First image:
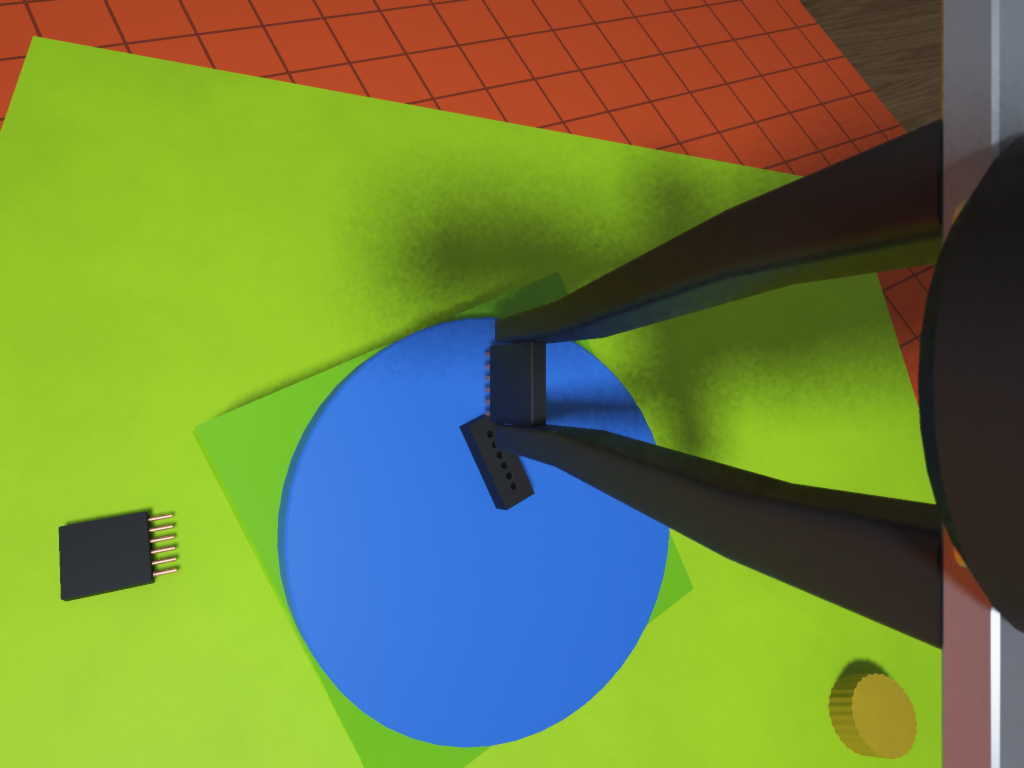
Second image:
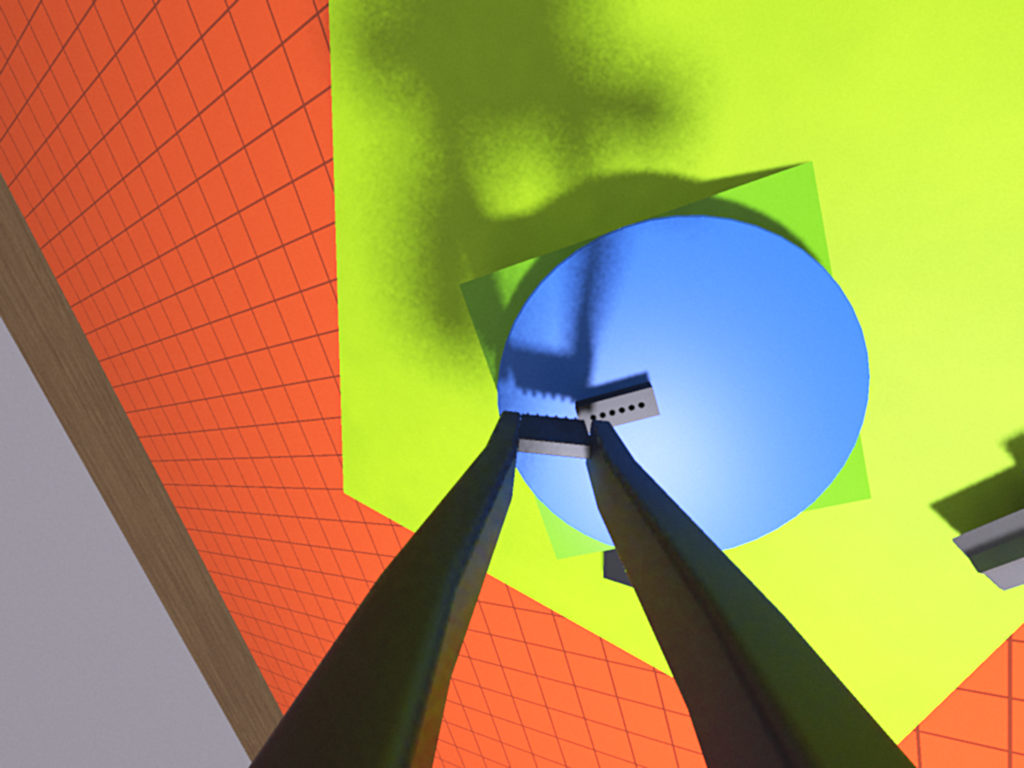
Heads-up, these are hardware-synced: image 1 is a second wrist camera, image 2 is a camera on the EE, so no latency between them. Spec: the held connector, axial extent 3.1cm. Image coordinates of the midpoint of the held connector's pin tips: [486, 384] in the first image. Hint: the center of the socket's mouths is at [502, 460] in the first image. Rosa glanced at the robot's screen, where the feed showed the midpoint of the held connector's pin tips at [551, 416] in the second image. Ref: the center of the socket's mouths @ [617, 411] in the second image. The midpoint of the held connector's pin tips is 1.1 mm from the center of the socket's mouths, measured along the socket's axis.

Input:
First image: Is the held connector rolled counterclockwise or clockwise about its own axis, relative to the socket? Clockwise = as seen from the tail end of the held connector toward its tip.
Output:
clockwise
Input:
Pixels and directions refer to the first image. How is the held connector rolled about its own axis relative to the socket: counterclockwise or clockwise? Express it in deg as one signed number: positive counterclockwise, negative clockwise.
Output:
-24
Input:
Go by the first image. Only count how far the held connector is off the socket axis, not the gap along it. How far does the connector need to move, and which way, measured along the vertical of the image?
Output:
23.3 mm toward the bottom
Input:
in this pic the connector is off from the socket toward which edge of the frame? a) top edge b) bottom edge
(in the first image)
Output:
a
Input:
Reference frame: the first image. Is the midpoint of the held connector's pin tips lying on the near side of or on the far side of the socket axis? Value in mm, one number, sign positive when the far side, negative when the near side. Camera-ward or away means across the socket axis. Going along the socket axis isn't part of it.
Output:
-3.0
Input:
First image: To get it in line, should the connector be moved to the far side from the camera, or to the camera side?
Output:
To the far side from the camera, 3.0 mm.
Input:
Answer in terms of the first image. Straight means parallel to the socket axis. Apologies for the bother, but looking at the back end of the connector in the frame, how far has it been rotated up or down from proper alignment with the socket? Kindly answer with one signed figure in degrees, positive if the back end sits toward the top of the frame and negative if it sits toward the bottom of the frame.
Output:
-6°
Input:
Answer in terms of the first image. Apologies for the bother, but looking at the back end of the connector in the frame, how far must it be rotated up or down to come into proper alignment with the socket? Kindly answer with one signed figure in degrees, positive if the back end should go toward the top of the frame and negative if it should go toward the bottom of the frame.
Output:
+6°
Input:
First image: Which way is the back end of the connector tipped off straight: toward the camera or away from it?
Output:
The back end is tipped away from the camera.
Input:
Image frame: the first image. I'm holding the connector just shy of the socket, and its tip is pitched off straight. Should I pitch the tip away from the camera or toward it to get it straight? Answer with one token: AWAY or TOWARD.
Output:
AWAY
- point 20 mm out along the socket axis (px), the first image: [533, 460]
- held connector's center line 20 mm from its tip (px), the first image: [518, 384]
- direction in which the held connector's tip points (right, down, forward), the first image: [-0.48, 0.00, 0.88]
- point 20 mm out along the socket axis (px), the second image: [621, 432]
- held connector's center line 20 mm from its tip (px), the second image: [553, 435]
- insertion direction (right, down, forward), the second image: [0.14, -0.26, 0.95]
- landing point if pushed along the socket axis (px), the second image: [551, 415]
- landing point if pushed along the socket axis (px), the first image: [484, 384]
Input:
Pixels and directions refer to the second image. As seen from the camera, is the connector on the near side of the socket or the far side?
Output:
far
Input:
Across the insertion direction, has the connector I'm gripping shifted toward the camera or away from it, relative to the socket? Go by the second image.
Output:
It has shifted away from the camera.
